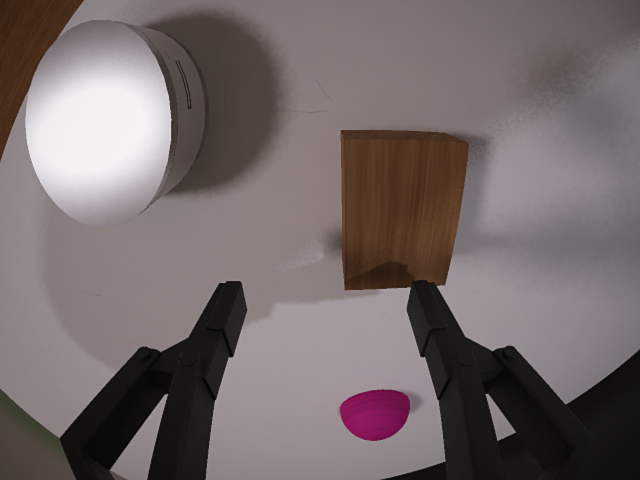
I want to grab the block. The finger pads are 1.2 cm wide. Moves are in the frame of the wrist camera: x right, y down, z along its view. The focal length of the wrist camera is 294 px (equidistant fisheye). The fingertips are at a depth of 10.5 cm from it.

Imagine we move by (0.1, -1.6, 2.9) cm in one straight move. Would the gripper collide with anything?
Yes.

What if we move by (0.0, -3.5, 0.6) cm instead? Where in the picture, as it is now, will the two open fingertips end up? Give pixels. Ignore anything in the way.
(248, 204) and (404, 203)

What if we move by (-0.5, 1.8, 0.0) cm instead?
(233, 340) and (392, 341)

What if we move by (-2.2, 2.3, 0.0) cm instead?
(195, 349) and (347, 356)

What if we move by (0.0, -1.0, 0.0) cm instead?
(244, 270) and (409, 269)
